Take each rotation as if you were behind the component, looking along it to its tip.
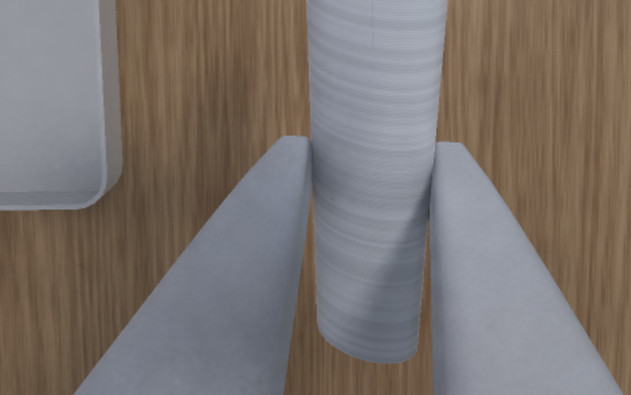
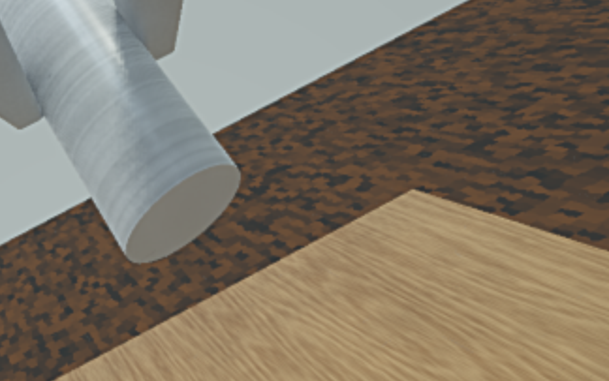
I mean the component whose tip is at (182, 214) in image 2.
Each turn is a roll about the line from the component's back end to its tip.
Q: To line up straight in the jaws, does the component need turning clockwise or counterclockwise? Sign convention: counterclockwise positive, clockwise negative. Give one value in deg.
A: 18
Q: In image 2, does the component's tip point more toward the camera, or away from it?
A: Toward
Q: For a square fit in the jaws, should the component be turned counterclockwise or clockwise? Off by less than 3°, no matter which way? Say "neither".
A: Counterclockwise
